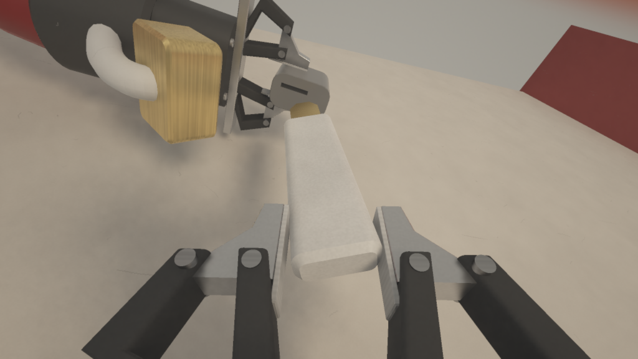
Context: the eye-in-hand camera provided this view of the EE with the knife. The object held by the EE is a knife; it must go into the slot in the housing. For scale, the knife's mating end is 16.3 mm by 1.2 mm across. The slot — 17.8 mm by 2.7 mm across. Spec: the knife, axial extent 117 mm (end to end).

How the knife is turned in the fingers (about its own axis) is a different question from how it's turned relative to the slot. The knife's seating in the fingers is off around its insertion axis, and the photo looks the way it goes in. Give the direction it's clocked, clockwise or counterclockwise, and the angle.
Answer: counterclockwise, 8°

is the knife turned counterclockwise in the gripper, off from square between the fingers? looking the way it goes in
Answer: yes

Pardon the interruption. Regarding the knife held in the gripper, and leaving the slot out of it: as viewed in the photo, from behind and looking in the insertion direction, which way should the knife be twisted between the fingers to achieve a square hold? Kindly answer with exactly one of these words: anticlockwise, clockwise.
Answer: clockwise

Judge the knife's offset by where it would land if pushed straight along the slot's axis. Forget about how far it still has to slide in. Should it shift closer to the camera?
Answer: Yes

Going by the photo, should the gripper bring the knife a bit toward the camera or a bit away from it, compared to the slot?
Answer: A bit toward the camera, 3 mm.

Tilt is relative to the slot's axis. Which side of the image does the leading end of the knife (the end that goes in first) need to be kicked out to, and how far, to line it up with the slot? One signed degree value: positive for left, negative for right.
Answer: -8°

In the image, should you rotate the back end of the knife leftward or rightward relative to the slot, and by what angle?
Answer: Leftward, 8°

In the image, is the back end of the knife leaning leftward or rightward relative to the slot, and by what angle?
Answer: Rightward, 8°

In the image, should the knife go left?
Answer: Yes

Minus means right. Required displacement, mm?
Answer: 7 mm

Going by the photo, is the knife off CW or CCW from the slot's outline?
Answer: It's off 25° CCW.

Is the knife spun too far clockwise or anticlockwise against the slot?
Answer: anticlockwise
